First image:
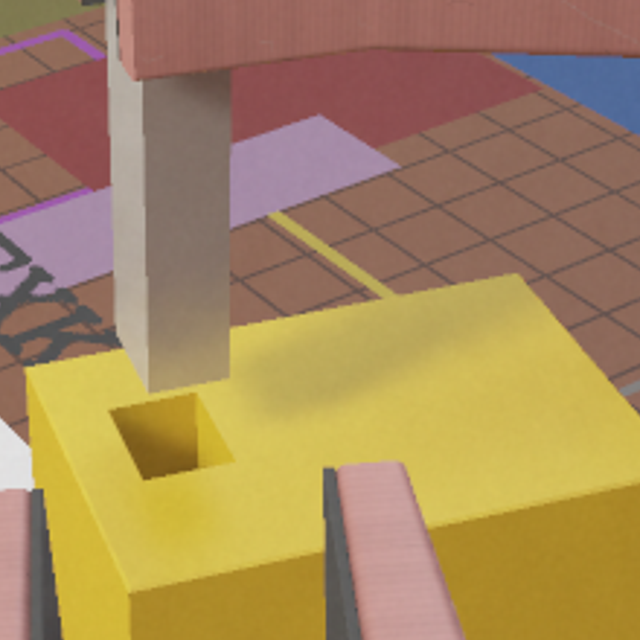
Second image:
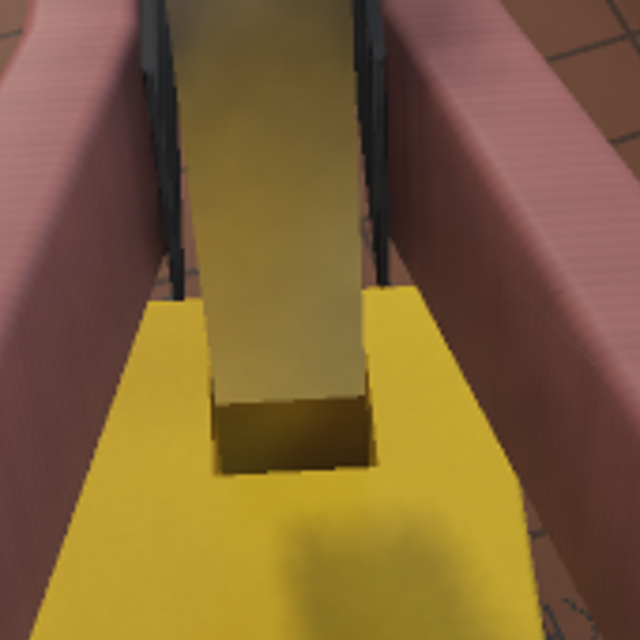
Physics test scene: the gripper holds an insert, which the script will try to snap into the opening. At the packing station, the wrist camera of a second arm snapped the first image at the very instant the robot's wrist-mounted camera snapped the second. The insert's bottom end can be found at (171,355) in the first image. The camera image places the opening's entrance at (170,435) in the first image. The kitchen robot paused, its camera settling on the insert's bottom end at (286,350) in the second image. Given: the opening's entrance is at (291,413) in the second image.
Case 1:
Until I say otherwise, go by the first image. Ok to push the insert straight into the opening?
Yes. It's lined up and straight, so guide it straight in.

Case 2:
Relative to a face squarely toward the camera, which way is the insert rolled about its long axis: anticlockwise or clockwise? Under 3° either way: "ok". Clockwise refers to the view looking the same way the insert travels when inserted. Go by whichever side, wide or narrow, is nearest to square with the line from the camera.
Anticlockwise
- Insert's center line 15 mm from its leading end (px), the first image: (169,213)
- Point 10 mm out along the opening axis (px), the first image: (168,346)
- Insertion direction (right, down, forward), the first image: [0.05, 0.82, 0.57]
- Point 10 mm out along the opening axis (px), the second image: (285,339)
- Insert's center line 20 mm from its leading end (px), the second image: (273,183)
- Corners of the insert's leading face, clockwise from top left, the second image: (210,306), (355,298), (365,395), (215,404)
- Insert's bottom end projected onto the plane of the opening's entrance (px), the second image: (291,417)
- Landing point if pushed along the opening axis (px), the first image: (173,434)

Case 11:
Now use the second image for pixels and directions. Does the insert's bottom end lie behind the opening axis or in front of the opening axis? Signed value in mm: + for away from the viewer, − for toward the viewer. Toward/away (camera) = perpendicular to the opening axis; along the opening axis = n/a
-0.3
